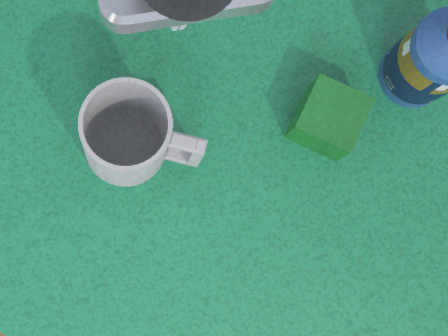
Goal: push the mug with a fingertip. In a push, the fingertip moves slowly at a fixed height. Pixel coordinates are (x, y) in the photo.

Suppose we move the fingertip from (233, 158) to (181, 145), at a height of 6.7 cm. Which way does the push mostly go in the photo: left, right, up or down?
left

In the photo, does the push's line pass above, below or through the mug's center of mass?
Through it

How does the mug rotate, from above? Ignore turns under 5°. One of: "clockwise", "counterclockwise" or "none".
none
